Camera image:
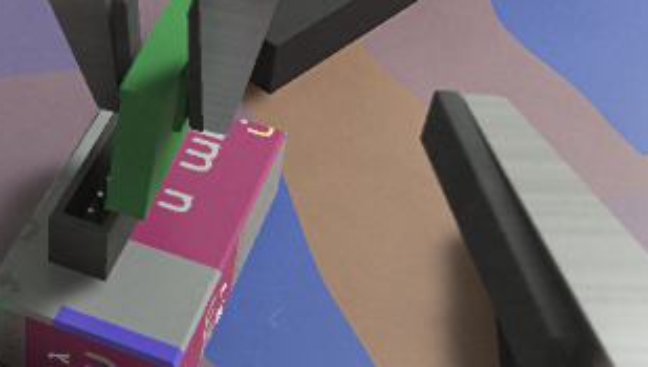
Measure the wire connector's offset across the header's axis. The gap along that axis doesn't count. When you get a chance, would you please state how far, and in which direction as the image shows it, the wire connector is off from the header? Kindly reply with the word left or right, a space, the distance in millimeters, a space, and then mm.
right 6 mm

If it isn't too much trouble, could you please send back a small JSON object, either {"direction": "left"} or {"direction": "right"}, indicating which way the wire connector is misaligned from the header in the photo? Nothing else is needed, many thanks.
{"direction": "right"}

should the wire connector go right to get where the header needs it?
no

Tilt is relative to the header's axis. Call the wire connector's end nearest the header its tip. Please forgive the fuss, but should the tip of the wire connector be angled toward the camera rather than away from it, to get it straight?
No

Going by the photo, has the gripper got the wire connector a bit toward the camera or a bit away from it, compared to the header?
A bit toward the camera, 2 mm.

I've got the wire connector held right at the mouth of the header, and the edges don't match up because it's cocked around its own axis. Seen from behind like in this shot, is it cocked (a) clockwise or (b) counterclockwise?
b

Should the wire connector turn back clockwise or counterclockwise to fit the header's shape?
clockwise

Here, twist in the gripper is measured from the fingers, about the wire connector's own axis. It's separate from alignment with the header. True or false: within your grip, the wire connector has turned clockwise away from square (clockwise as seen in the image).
True

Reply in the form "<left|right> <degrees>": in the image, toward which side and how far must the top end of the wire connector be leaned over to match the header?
left 4

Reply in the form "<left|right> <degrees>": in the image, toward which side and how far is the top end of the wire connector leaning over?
right 4

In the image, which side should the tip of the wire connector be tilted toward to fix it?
Right
